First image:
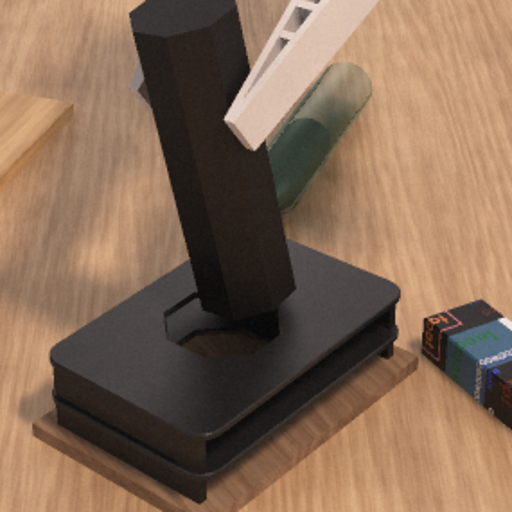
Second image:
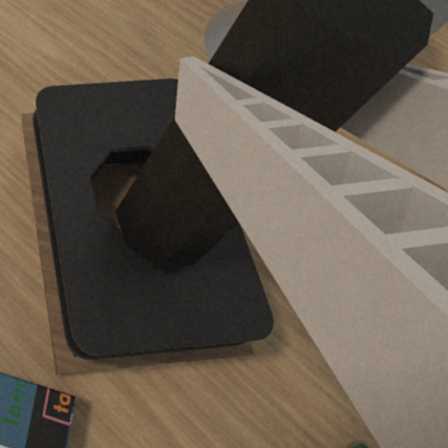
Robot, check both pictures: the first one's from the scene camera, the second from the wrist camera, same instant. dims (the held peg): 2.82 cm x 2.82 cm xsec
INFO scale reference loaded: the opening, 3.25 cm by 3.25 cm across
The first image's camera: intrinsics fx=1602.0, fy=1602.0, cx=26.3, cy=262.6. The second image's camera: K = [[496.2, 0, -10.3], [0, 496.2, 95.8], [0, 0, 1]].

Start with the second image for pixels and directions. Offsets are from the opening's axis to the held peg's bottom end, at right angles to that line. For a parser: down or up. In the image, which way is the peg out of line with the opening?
down
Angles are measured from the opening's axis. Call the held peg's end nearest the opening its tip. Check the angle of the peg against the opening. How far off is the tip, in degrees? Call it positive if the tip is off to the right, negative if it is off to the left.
-6°
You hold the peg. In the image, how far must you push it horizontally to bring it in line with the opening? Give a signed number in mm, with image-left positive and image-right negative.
+3.1 mm
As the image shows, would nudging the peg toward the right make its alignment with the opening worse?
Yes
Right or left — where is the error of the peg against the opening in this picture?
Right
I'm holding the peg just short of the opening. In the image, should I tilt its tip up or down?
Up
